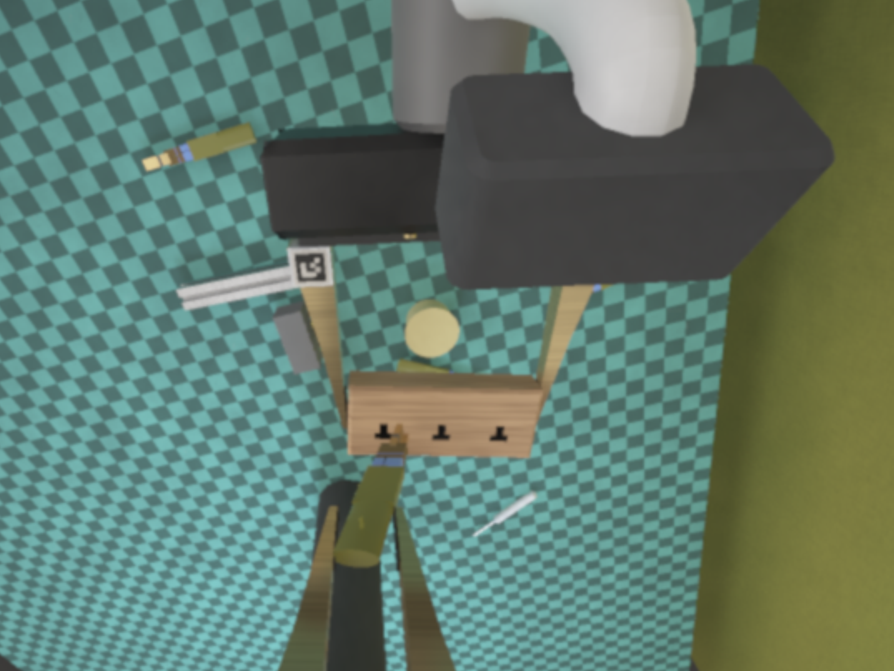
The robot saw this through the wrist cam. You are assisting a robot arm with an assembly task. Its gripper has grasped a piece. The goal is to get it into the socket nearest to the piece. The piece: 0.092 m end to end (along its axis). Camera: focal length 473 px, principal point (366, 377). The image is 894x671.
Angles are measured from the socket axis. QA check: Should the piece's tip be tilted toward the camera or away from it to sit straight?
The tip should be tilted 7° toward the camera.

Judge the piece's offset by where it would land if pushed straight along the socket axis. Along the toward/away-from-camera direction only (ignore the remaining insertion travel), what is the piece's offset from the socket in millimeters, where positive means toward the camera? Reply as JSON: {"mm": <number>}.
{"mm": 4}

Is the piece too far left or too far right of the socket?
right

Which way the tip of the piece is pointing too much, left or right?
It points too much to the right.

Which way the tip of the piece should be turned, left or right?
It should be turned to the left.
